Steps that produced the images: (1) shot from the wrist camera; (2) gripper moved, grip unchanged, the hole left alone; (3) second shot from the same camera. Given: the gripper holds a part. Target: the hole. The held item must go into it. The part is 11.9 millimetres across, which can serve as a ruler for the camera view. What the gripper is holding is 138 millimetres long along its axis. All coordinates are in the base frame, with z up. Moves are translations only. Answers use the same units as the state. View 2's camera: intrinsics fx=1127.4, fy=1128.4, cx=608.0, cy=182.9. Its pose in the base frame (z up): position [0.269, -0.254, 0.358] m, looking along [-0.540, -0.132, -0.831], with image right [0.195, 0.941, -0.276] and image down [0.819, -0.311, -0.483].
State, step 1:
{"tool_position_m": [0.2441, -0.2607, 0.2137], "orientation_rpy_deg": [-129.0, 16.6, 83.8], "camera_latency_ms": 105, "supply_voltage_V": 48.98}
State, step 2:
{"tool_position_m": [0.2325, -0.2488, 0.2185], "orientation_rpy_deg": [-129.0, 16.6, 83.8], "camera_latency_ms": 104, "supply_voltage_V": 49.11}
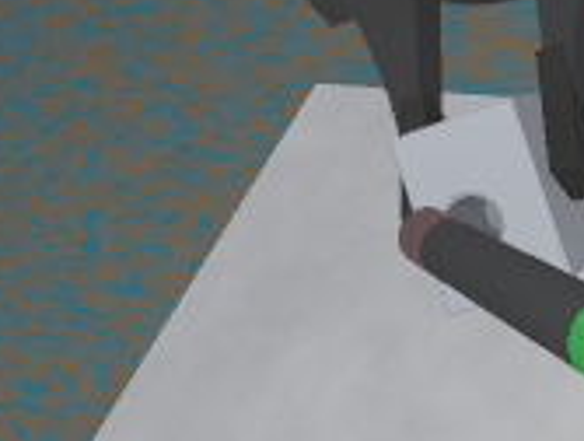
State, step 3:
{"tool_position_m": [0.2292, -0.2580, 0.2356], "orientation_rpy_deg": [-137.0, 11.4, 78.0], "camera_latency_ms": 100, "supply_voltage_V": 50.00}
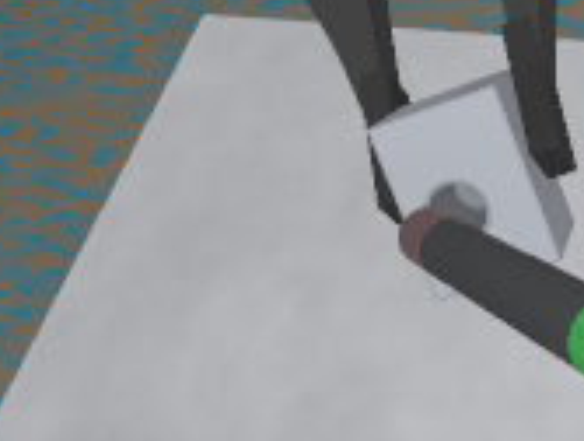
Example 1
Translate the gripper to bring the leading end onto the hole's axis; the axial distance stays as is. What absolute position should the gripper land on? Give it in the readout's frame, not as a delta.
[0.2309, -0.2573, 0.2339]
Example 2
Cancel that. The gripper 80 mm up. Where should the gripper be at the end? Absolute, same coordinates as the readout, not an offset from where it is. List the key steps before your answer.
Now at [0.2292, -0.2580, 0.2356]
Move by [0.0000, 0.0000, 0.0800]
x: 0.2292 + 0.0000 = 0.2292
y: -0.2580 + 0.0000 = -0.2580
z: 0.2356 + 0.0800 = 0.3156
So: [0.2292, -0.2580, 0.3156]
